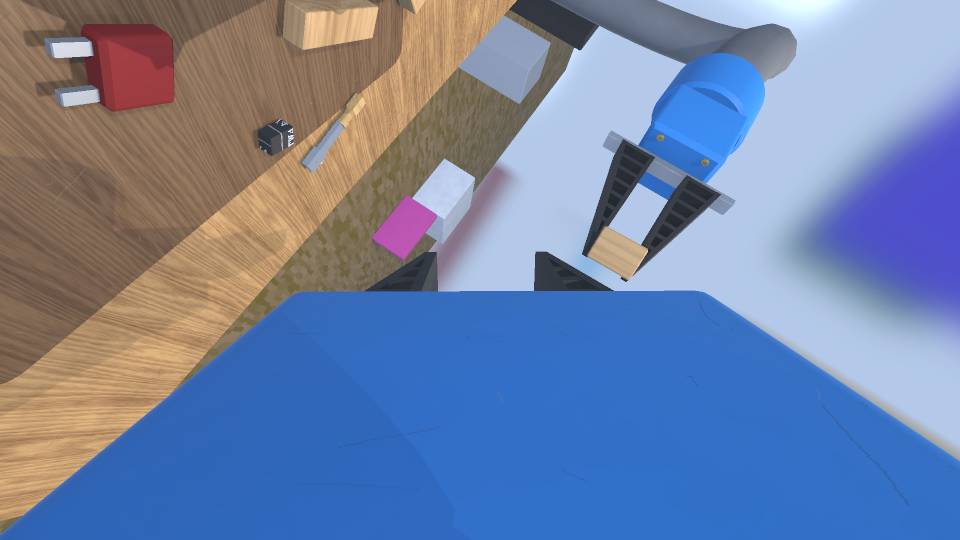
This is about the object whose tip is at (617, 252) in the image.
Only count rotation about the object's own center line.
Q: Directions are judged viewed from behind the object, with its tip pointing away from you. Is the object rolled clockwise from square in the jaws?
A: yes
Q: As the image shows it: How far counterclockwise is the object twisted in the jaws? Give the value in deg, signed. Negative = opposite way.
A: 2
